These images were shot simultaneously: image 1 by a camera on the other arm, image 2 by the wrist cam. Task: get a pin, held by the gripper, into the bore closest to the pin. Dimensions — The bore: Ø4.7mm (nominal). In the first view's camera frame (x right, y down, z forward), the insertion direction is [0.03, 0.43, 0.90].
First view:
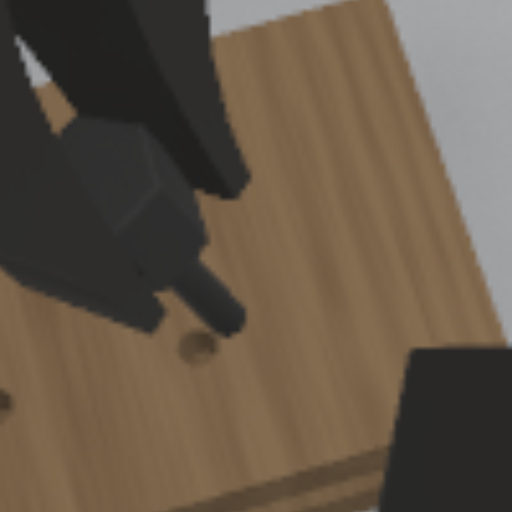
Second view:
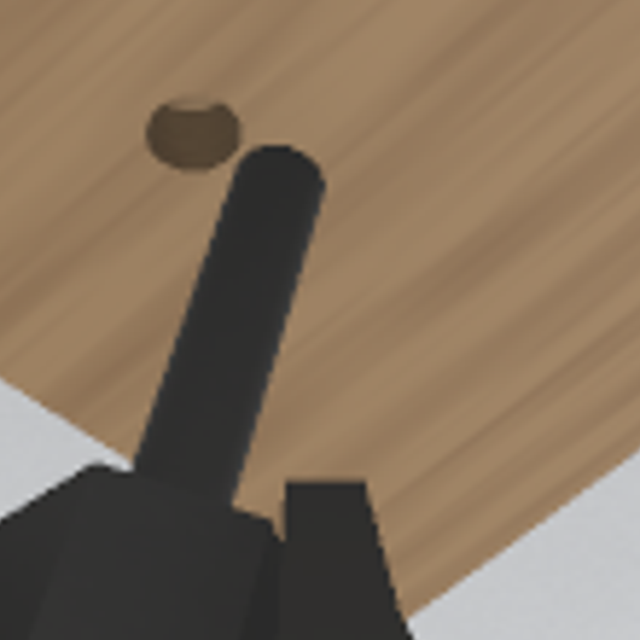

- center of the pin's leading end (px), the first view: (227, 318)
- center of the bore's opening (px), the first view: (197, 347)
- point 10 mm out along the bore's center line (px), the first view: (182, 302)
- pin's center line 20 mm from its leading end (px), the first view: (170, 258)
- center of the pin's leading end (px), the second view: (279, 181)
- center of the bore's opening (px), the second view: (193, 133)
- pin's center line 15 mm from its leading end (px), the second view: (215, 381)
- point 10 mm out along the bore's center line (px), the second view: (199, 265)
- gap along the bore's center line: 2 mm
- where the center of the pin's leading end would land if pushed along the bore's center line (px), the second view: (277, 159)
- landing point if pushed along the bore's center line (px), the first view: (229, 326)
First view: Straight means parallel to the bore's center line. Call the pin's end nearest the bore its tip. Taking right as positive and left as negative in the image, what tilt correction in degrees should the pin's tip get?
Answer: -11°
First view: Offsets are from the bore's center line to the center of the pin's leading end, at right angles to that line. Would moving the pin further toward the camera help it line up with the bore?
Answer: Yes
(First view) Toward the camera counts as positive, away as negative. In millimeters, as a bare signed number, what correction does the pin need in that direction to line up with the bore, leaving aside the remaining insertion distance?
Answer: 1
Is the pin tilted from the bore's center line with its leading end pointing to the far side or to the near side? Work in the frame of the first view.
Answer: far side
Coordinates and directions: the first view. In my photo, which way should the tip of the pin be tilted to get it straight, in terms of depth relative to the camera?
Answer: Toward the camera
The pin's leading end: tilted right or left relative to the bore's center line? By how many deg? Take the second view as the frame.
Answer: 14 deg right
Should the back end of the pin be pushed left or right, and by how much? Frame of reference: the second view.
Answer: Right, 14°
